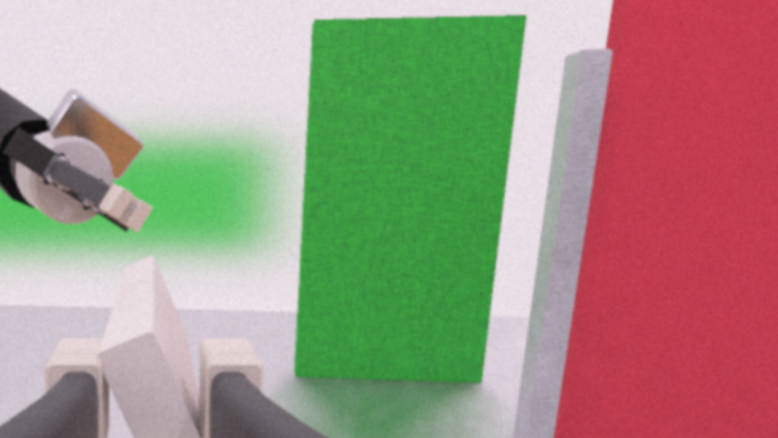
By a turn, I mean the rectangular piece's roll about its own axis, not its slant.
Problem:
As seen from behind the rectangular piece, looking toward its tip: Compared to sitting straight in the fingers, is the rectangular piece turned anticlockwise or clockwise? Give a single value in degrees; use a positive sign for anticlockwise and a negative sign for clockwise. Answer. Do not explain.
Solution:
23
